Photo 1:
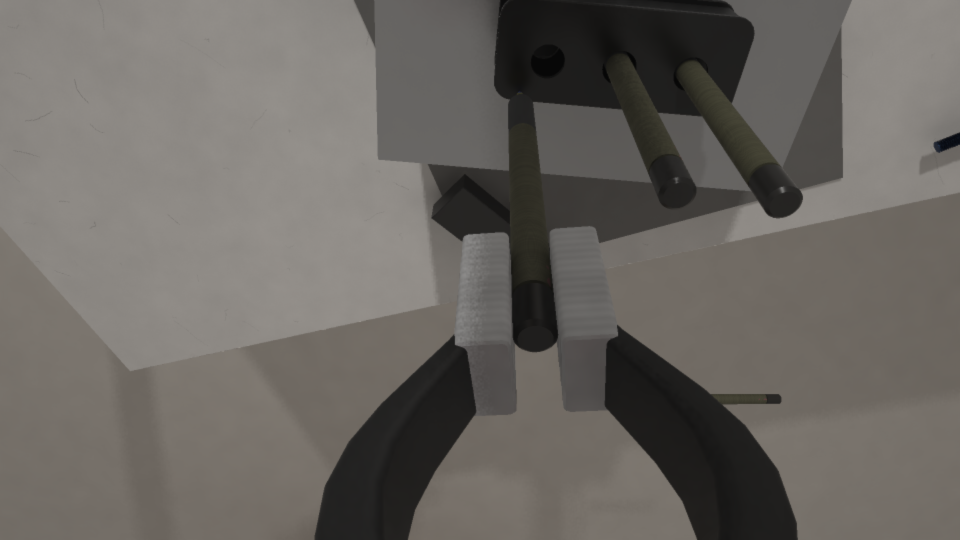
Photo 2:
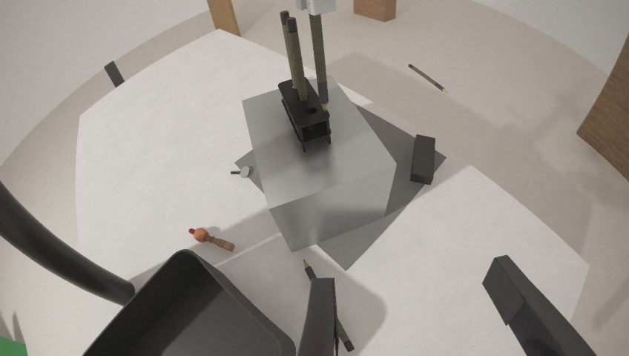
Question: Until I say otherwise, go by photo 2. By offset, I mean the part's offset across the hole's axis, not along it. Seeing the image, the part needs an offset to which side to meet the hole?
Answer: The left
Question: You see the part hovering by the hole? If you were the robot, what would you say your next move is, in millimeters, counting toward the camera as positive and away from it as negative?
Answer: -5.4 mm
